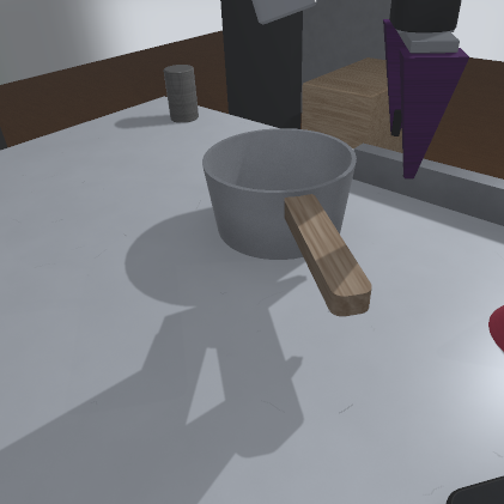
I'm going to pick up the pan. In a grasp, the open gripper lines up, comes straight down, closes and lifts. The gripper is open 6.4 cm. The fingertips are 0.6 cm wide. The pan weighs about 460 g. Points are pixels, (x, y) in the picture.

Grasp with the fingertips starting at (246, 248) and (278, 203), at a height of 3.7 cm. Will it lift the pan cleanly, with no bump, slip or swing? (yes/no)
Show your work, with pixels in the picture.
Way in: clear.
The fingers overlap it by 2.5 cm from their tips.
Width at the pads: 0.5 cm
Once gripped, the pads press on it about 5° from head-on.
Weight: about 460 g
Center of mass: (280, 202), 5.0 cm horizontally from the middle of where it's gripped
The pads can hold that.
Answer: yes
